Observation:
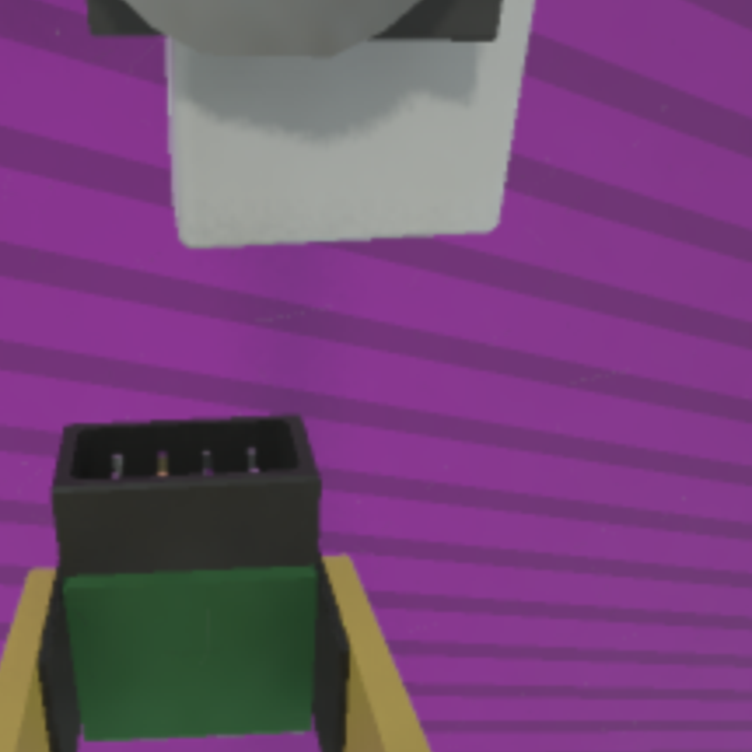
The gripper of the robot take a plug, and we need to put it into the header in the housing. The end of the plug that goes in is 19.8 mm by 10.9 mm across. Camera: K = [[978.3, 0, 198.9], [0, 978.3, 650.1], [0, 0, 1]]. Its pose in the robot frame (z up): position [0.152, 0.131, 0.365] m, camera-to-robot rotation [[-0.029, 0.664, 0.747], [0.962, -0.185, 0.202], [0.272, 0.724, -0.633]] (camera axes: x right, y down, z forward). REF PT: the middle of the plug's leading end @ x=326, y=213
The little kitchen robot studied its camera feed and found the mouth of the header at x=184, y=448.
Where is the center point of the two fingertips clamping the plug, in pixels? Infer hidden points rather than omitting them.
x=312, y=10
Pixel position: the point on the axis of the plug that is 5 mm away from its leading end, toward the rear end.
x=331, y=129
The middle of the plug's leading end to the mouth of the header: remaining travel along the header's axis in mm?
22.6 mm
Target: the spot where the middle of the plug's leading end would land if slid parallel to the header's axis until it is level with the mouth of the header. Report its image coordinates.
x=314, y=521
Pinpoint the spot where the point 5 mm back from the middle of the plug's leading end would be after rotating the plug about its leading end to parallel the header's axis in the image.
x=330, y=127
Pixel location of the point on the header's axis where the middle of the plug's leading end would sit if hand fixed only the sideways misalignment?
x=171, y=177
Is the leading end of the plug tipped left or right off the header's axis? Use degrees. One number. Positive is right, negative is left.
0
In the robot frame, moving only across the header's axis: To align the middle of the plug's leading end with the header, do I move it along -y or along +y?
-y
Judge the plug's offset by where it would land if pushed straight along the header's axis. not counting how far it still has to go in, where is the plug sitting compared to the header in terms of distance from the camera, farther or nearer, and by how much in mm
nearer, 14.3 mm
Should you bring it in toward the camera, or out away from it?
Out away from it
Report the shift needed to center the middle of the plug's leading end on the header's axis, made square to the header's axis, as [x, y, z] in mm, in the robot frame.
[3.9, -6.1, -16.5]
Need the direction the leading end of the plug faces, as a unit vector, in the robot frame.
[0.99, 0.02, 0.14]
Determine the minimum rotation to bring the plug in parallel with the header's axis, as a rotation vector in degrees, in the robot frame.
[0, -5, -1]
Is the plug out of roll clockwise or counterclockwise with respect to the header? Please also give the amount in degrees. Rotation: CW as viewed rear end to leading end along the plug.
counterclockwise, 2 degrees
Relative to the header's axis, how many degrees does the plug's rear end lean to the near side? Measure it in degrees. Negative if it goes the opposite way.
5
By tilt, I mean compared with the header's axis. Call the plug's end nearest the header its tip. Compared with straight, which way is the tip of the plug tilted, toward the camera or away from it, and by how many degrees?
Away from the camera, 5°
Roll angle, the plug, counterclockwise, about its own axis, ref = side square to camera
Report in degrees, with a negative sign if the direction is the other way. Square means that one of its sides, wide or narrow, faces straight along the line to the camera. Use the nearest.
11
